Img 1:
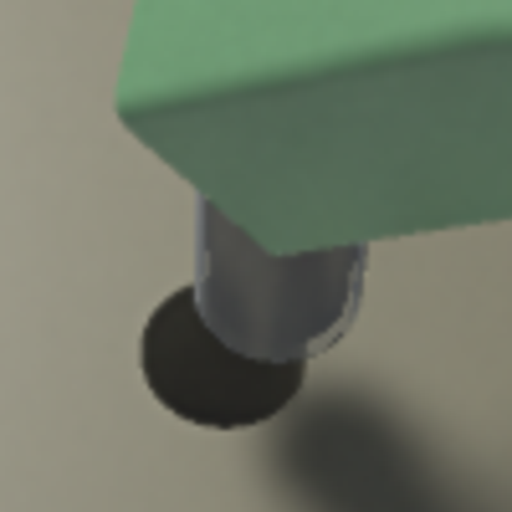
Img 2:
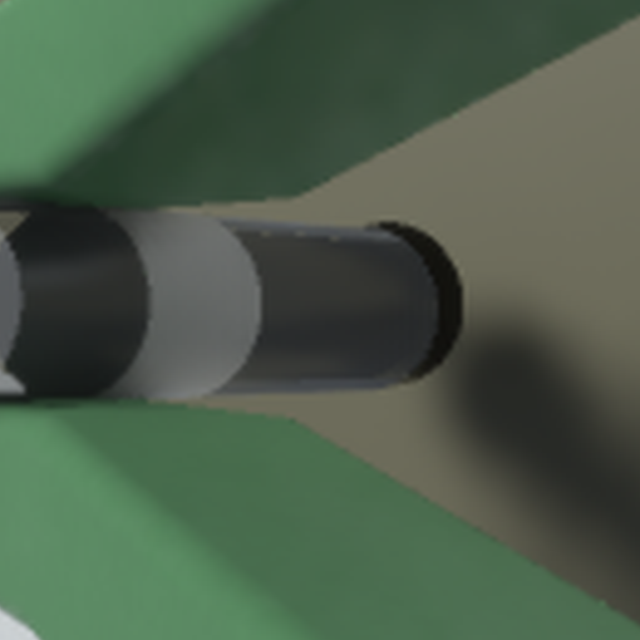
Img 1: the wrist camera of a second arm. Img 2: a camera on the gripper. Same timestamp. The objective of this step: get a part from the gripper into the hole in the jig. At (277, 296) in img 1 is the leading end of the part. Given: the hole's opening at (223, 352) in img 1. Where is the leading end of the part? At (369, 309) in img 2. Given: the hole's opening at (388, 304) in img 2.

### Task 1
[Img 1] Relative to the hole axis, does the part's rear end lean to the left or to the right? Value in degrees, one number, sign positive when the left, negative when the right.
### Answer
1
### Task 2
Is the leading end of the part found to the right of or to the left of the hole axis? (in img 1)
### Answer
right
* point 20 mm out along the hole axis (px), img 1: (233, 218)
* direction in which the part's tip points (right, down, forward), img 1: [0.04, 0.49, 0.87]
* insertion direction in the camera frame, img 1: [0.03, 0.45, 0.89]
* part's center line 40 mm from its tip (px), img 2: (50, 302)
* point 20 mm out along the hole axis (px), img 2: (260, 311)
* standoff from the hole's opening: 10 mm
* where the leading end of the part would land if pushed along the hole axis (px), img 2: (431, 305)
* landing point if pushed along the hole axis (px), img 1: (270, 361)
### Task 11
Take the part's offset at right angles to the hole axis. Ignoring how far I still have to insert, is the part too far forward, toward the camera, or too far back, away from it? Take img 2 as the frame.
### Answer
It's too far forward.
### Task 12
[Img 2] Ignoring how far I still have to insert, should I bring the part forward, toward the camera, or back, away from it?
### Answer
I should bring it back.
